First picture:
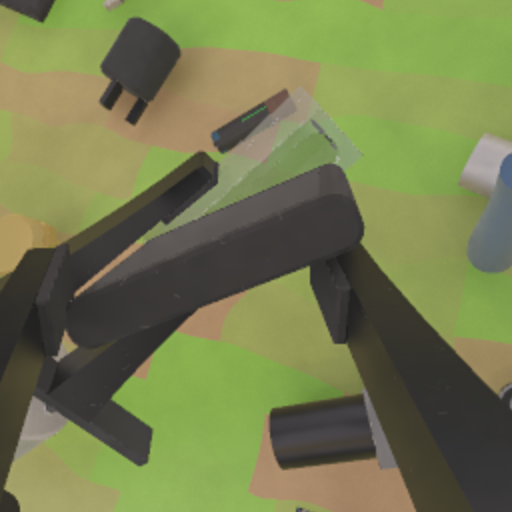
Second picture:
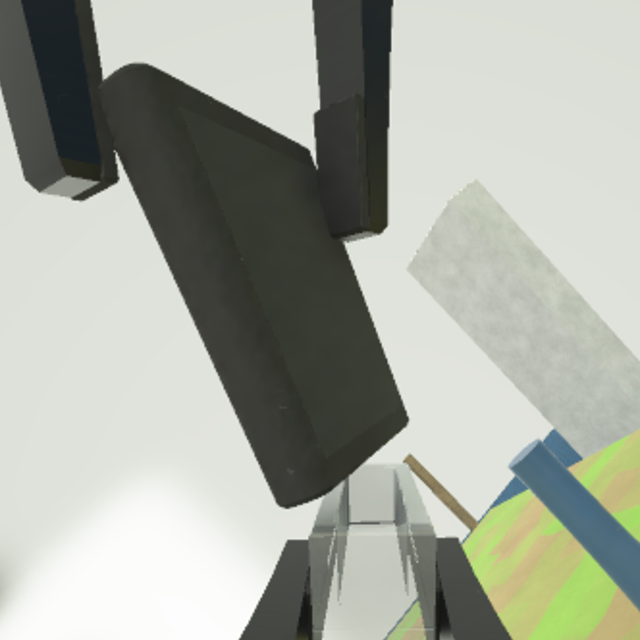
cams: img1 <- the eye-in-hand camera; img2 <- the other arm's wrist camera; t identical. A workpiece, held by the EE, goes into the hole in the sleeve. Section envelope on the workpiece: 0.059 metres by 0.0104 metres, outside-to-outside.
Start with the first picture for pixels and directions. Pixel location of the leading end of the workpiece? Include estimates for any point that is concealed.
(242, 219)
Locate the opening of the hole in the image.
(248, 214)
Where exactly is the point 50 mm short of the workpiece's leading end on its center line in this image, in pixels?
(211, 264)
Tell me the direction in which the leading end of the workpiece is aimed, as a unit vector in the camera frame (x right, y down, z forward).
[0.21, -0.22, 0.95]
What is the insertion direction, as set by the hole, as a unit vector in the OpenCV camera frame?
[-0.04, -0.47, 0.88]
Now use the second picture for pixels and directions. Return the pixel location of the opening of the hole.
(371, 488)
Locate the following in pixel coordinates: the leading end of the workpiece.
(357, 459)
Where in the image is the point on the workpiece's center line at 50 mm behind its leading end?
(249, 193)
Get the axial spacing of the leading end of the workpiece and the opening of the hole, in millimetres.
6.2 mm
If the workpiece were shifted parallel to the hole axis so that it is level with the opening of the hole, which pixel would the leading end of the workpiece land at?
(358, 489)
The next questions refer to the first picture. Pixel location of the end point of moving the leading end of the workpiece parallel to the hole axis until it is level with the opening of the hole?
(239, 210)
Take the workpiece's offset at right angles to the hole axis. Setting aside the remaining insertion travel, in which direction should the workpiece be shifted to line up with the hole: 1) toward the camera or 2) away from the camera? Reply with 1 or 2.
2
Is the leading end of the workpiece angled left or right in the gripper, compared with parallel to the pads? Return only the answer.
Right
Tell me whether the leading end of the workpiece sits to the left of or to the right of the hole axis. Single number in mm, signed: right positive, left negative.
-1.9
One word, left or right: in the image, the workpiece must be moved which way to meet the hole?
right
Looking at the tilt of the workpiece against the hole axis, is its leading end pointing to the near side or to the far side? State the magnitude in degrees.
Far side, 19 deg
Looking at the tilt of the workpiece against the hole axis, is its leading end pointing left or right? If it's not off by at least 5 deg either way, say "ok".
Right
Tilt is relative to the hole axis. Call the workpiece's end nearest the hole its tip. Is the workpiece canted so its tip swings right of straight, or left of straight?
Right
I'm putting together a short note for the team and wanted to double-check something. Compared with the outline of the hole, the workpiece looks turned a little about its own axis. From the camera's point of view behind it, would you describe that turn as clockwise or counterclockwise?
Clockwise
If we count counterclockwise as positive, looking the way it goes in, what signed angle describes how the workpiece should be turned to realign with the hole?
18°
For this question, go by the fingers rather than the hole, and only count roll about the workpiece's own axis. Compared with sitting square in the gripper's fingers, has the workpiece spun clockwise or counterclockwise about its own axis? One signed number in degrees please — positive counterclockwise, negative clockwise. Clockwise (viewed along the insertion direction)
22
